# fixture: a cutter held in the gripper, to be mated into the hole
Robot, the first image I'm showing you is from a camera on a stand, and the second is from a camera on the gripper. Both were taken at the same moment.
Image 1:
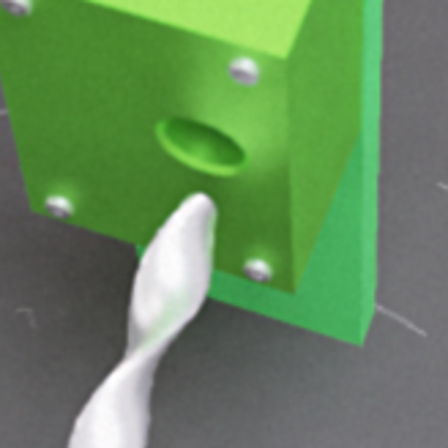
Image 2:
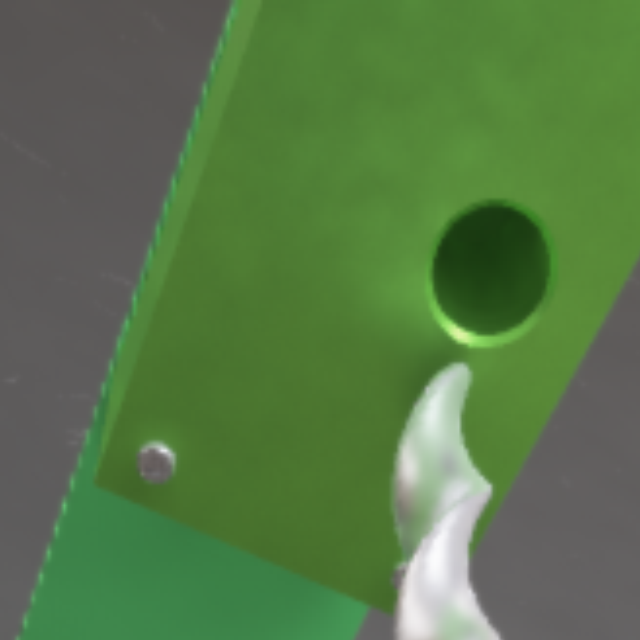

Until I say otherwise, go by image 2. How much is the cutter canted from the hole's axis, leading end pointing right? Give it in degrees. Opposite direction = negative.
+3
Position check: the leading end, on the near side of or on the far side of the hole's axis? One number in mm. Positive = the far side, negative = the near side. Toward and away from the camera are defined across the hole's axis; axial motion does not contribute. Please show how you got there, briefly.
Image 2: leading end at [438, 404], hole at [491, 275]
Image 1: leading end at [201, 208], hole at [202, 146]
Let g be the gap along the axis, d the offset away from image 2's camera, and s the offset to the right in image 2
s ≈ -7.7 mm
In image 2 it looks 9.8 mm out along the axis: 0.33 g + 0.94 d + 0.06 s = 9.8
In image 1 it looks 8.0 mm out along the axis: 0.9 g + 0.26 d - 0.36 s = 8.0
Solving: g = 3.0 mm, d = 9.9 mm
So: +9.9
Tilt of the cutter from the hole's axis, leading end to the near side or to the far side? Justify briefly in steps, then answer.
If it were straight, the cutter would be seen about 23° from end-on
It's seen about 28° from end-on
Its tail end leans 28 - 23 = 5° to the far side, so its leading end points to the near side
So: near side
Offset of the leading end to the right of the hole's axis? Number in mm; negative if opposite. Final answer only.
-7.7
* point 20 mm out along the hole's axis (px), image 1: [148, 269]
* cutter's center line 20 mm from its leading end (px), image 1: [150, 335]
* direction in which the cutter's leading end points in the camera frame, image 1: [0.34, -0.85, 0.41]
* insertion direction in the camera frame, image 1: [0.35, -0.80, 0.50]
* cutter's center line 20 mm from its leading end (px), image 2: [442, 509]
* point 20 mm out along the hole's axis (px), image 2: [509, 354]
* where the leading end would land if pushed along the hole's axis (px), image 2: [437, 392]
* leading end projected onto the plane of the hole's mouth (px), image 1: [209, 190]
